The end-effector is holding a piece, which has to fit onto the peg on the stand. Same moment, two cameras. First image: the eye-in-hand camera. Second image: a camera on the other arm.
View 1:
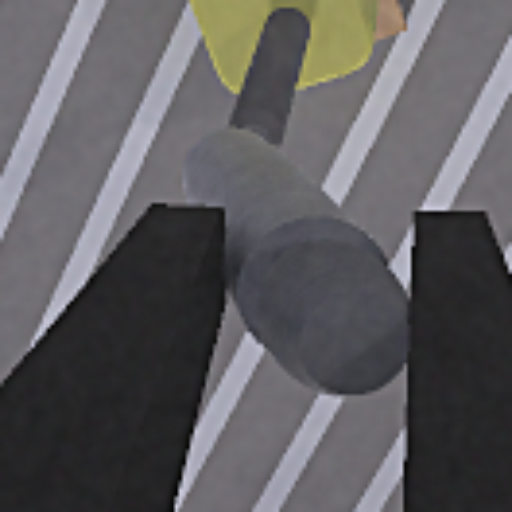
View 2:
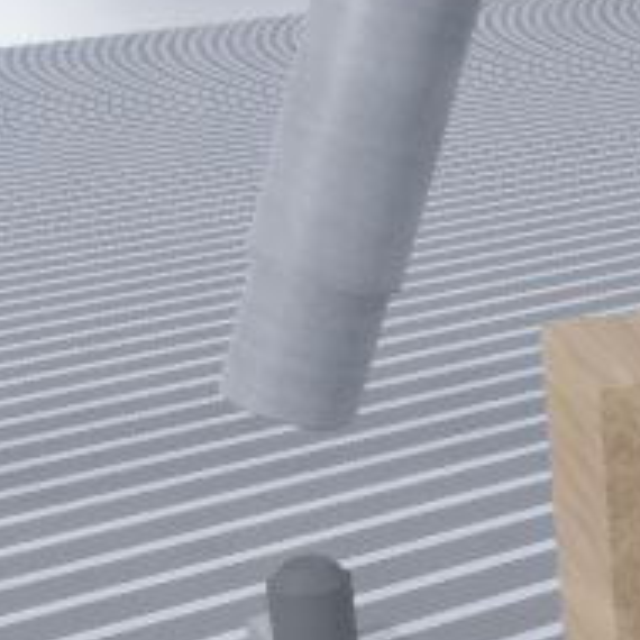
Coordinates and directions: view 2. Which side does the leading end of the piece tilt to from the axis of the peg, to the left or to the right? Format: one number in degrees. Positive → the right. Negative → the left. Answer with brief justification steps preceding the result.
Leading end at (286, 406)
30 mm back along its center line: (373, 84)
If it were straight, that would be at (249, 71)
The difference has a component of 122.4 px to the right
At about 11.75 px/mm, that's 122.4 / 11.75 = 10.4 mm
Its rear end leans asin(10.4 / 30) = 20° that way, so its leading end points to the left
Answer: -20
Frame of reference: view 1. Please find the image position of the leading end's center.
(231, 175)
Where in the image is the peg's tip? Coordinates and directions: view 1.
(253, 138)
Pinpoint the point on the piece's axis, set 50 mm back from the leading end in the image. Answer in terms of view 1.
(305, 277)
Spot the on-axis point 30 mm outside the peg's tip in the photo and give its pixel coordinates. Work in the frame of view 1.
(222, 236)
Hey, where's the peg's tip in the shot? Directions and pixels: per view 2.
(306, 562)
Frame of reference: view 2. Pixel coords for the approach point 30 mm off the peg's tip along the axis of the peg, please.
(270, 240)
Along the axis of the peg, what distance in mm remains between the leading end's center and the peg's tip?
14.5 mm
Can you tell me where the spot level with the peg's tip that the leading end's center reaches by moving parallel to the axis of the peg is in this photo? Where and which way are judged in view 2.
(303, 558)
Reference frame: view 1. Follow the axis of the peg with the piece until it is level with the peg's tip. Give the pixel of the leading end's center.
(245, 132)
